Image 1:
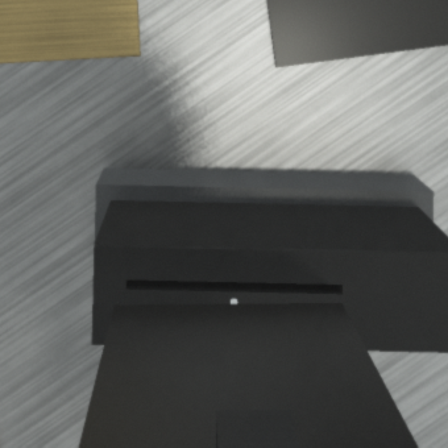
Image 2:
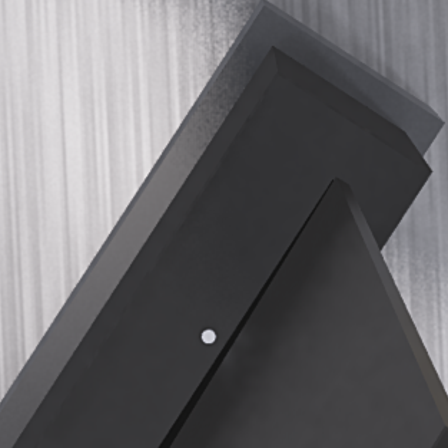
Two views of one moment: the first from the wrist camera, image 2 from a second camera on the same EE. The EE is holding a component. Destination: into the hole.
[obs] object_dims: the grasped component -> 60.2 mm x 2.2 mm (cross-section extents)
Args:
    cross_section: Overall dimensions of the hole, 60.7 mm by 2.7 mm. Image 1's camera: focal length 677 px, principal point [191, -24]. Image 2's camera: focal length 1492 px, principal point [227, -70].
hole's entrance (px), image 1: [234, 287]
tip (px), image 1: [228, 307]
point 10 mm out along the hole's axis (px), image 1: [236, 303]
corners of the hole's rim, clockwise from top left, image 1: [125, 279], [342, 284], [342, 294], [125, 289]
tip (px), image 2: [234, 356]
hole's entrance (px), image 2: [231, 350]
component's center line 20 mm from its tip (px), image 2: [238, 407]
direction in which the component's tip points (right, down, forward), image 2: [-0.02, -0.05, 1.00]
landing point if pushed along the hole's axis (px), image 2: [234, 335]
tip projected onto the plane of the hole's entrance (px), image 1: [226, 290]
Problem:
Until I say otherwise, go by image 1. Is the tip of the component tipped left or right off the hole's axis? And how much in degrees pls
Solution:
1° left
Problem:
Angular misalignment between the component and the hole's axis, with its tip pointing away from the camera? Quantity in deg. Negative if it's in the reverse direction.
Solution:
2
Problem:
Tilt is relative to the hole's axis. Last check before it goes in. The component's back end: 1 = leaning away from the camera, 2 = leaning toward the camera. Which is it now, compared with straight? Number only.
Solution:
2
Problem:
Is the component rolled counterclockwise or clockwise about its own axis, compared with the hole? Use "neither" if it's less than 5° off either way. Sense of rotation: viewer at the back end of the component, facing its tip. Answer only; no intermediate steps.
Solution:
neither
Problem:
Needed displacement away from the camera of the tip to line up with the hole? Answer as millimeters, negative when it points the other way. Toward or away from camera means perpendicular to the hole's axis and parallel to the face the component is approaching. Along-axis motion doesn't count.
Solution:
-0.6
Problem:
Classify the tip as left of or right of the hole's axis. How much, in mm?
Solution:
2.3 mm left
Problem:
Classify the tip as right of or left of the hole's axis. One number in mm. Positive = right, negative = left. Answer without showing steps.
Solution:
-2.3
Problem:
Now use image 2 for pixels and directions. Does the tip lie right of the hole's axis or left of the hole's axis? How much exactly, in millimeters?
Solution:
0.4 mm right
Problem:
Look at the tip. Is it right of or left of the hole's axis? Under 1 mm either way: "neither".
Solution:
neither
